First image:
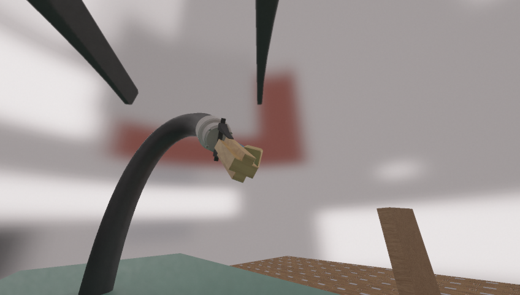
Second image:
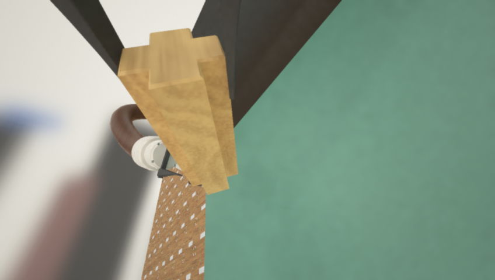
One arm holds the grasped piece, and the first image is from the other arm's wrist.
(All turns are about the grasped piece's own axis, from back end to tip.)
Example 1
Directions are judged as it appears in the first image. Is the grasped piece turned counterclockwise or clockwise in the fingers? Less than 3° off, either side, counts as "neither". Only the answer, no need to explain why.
clockwise

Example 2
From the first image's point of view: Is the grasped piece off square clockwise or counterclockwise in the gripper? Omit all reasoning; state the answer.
clockwise

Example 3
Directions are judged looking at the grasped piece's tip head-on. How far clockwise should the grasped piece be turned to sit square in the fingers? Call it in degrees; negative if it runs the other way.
-17
